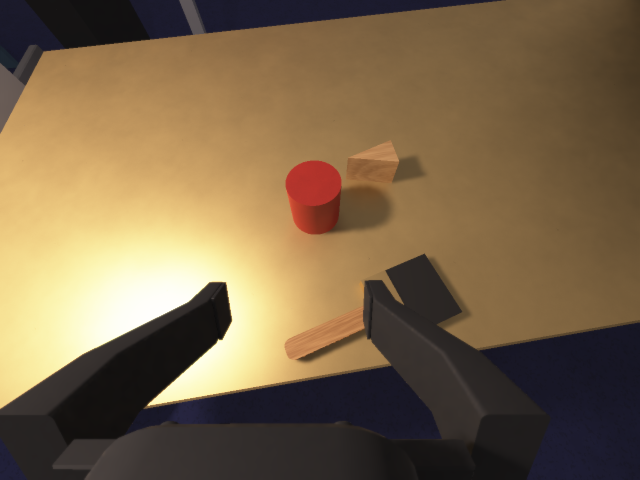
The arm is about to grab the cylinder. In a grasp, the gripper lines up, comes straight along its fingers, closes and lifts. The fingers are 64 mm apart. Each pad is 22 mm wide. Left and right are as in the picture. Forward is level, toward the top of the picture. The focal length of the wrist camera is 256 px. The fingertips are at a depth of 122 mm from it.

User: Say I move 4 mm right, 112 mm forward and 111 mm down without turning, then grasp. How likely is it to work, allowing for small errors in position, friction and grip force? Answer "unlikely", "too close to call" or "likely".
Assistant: likely

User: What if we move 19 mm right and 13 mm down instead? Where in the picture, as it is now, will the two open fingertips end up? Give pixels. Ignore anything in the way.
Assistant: (273, 306) and (395, 305)

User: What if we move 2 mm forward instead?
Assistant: (230, 297) and (363, 296)
